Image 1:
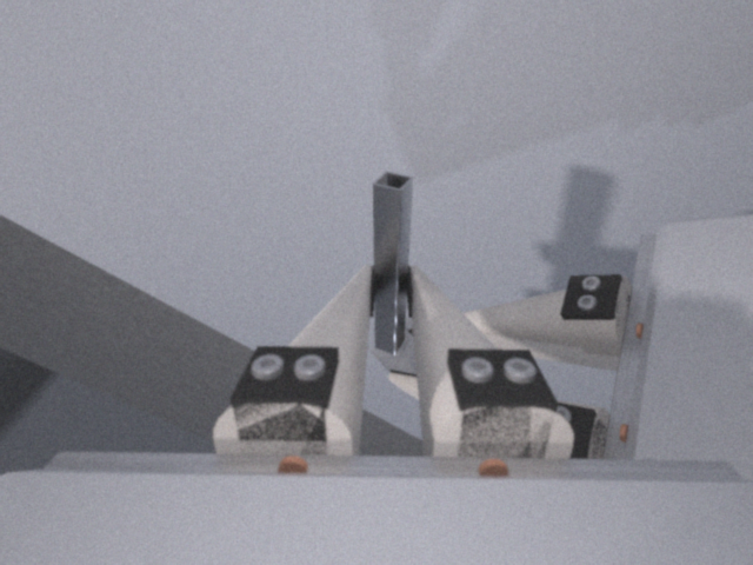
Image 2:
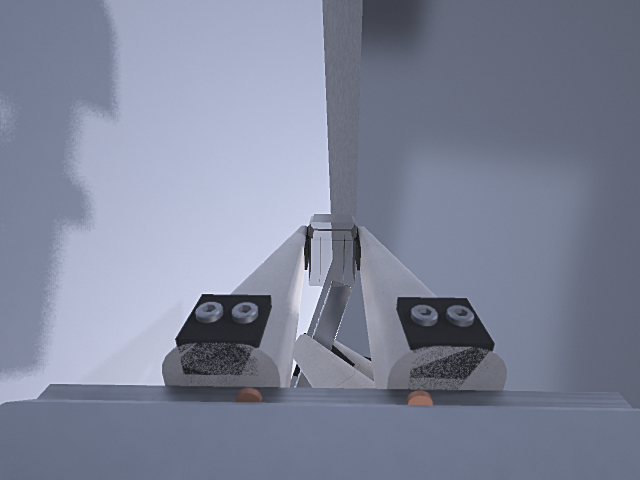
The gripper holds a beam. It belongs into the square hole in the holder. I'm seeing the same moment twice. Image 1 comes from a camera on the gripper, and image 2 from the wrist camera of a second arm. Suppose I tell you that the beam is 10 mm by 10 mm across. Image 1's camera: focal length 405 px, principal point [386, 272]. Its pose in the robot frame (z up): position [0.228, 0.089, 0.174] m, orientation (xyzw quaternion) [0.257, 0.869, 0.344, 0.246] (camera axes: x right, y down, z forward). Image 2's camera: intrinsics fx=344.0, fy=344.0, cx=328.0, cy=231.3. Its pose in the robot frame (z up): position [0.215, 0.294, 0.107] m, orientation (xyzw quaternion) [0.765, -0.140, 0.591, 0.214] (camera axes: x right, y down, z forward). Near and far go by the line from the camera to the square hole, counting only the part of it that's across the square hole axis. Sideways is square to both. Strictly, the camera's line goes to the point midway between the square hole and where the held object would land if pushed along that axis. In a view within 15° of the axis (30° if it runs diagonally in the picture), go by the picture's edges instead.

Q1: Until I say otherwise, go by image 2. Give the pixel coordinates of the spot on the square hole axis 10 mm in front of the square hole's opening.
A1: [331, 297]

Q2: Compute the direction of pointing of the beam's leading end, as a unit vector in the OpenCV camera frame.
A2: [0.34, -0.94, 0.09]

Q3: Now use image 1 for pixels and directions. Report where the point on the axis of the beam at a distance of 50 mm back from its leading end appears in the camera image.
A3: [391, 250]

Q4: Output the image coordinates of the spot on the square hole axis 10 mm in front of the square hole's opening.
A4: [388, 325]

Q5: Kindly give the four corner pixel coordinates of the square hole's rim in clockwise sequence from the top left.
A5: [392, 325], [412, 328], [403, 350], [382, 345]

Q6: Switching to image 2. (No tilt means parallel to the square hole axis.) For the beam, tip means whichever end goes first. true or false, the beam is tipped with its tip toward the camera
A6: false

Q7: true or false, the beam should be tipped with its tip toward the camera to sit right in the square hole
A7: true

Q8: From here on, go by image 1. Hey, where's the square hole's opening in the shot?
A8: [397, 337]

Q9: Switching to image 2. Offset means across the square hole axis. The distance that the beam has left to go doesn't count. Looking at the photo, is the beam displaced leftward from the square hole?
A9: No

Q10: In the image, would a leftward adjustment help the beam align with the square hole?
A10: Yes

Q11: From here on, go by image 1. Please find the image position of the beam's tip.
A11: [389, 343]

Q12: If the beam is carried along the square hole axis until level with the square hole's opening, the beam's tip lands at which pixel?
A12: [393, 347]

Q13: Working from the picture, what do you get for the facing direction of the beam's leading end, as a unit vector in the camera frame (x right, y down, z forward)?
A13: [-0.01, 0.77, 0.64]

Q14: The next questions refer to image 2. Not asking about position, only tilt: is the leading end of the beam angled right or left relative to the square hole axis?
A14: Right

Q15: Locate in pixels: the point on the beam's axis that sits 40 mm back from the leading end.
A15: [313, 366]

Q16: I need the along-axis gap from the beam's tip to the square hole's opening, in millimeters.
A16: 3 mm

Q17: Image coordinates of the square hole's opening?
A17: [331, 277]

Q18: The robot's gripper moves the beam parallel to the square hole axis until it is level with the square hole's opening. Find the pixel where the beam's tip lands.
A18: [342, 277]

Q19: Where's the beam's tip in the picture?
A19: [342, 283]

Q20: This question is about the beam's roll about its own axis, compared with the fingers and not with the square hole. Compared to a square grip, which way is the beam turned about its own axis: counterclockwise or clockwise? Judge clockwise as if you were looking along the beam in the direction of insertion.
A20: Clockwise
